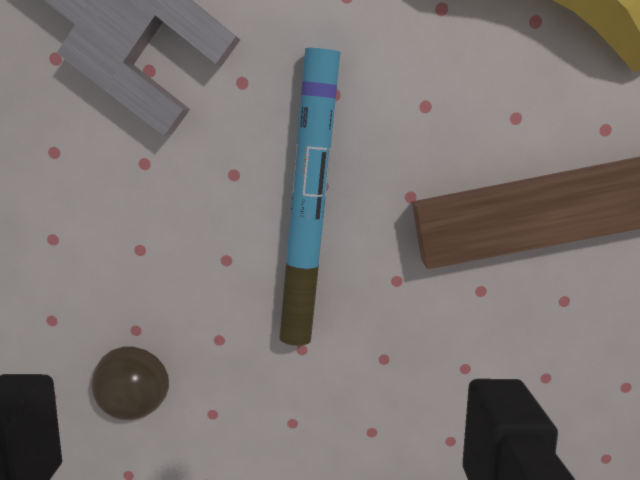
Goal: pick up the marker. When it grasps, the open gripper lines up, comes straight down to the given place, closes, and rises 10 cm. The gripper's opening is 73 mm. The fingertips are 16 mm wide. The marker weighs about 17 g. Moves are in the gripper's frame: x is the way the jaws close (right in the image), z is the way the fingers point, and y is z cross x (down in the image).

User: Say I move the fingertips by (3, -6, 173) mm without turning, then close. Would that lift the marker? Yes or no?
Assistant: Yes

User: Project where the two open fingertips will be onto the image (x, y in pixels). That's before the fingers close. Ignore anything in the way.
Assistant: (229, 212) and (381, 213)
